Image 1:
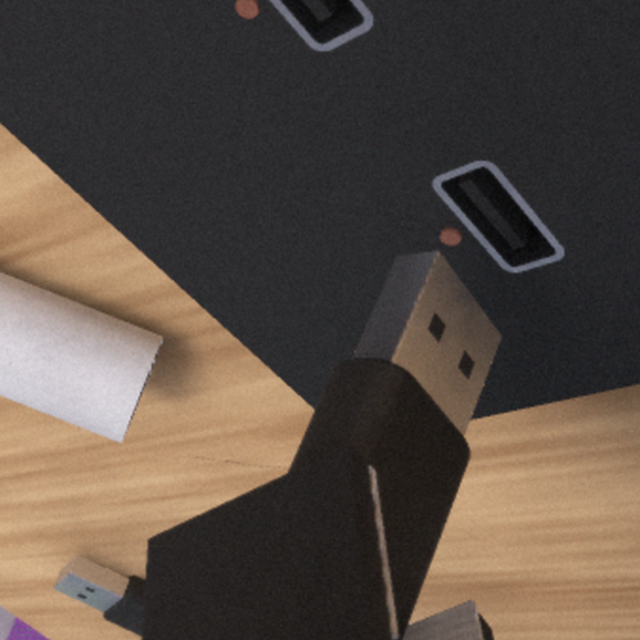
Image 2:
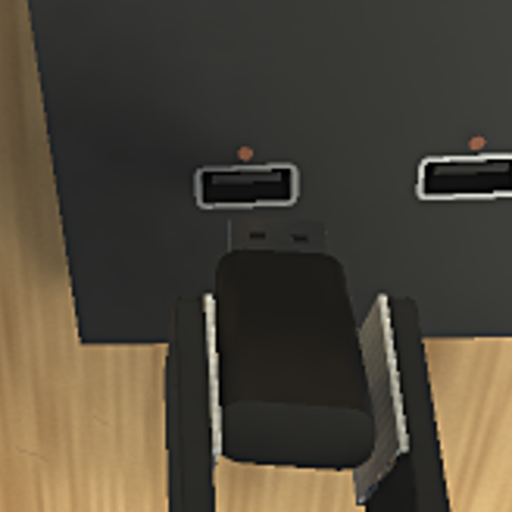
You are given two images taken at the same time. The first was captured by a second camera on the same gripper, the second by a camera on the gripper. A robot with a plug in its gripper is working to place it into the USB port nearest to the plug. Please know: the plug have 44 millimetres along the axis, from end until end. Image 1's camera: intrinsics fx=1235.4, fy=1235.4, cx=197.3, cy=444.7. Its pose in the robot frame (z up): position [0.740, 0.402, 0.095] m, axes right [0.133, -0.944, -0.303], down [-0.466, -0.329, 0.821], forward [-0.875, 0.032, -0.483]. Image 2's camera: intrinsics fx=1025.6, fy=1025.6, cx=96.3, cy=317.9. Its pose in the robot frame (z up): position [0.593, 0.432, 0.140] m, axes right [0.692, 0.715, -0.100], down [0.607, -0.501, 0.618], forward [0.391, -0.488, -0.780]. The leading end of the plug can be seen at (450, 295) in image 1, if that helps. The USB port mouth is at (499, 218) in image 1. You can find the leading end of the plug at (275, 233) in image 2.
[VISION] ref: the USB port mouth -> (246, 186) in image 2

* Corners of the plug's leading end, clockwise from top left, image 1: (395, 253), (439, 248), (504, 335), (460, 338)
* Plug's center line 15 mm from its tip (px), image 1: (392, 438)
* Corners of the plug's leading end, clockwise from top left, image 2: (230, 215), (323, 220), (319, 251), (227, 246)
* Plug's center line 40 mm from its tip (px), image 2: (291, 411)
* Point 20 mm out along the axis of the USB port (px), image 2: (248, 268)
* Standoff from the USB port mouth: 12 mm
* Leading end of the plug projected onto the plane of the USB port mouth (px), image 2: (272, 185)
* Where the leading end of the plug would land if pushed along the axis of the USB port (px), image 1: (477, 193)
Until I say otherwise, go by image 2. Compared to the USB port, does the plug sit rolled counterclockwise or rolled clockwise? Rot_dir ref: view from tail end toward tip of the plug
Clockwise
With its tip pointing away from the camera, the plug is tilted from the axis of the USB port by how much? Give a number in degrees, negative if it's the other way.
8
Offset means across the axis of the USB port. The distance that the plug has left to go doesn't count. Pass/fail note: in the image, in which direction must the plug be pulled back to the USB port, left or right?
Left
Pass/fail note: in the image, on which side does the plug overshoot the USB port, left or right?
Right
